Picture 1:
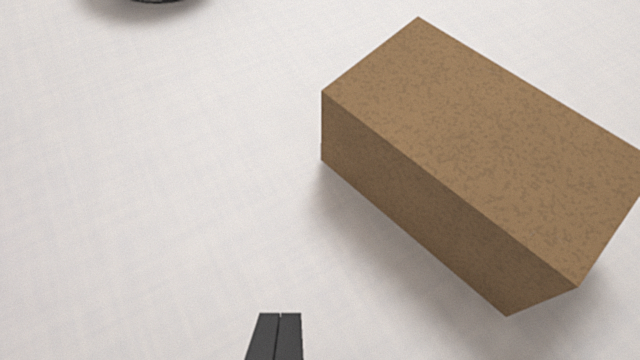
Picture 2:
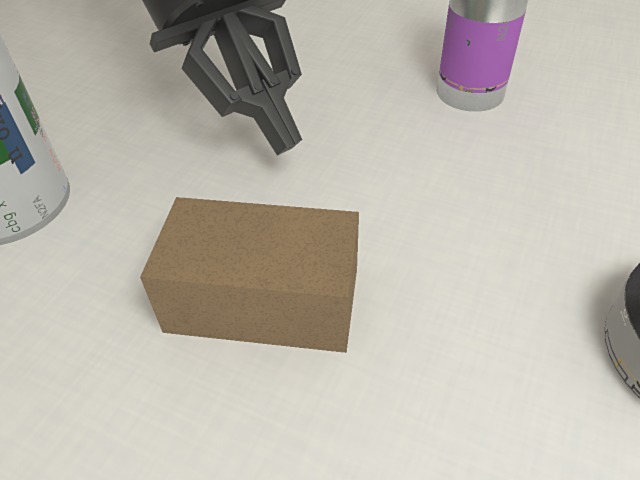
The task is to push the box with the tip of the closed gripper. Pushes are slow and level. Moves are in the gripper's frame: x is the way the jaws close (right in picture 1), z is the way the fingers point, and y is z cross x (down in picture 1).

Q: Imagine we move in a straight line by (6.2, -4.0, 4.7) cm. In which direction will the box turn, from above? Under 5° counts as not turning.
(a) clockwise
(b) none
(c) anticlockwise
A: b
